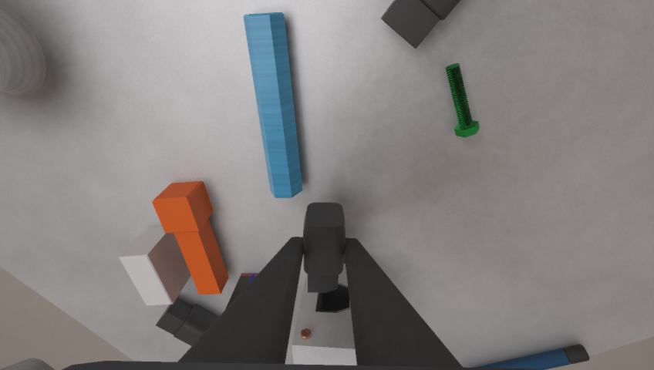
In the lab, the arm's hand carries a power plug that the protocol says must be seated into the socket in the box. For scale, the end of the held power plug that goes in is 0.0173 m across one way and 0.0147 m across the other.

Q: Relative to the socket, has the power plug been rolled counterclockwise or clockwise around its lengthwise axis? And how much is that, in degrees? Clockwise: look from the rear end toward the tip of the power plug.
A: 5° counterclockwise
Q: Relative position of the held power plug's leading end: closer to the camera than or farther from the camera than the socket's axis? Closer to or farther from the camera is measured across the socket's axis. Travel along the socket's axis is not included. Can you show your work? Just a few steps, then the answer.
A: Tip at x=323, y=279, socket at x=334, y=297
Gap along the axis ≈ 7.8 mm
Pushed straight in, it lands at x=323, y=290
Its miss has a component of 6.6 px farther from the camera
Scale that way ≈ 1.47 px/mm
Offset = 6.6 / 1.47 = 4.5 mm
Answer: Farther
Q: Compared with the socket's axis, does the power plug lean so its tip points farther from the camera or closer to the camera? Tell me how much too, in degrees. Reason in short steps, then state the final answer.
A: Tip at x=323, y=279
30 mm back along its center line: x=324, y=234
If it were straight, that would be at x=321, y=231
The difference has a component of 2.6 px closer to the camera
At about 1.28 px/mm, that's 2.6 / 1.28 = 2.0 mm
Its rear end leans asin(2.0 / 30) = 4° that way, so its tip points farther from the camera
Answer: 4° farther
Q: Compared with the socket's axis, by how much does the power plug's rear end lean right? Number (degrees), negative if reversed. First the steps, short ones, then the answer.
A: Tip at x=323, y=279
30 mm back along its center line: x=324, y=234
If it were straight, that would be at x=321, y=231
The difference has a component of 2.9 px right
At about 2.14 px/mm, that's 2.9 / 2.14 = 1.4 mm
Its rear end leans asin(1.4 / 30) = 3° that way, so its tip points left
Answer: 3
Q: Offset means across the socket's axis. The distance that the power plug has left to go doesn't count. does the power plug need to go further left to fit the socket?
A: no
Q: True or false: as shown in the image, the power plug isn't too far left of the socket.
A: False
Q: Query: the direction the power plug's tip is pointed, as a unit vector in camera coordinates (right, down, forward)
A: [-0.03, 0.85, 0.52]
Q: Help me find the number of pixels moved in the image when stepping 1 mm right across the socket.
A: 2.0
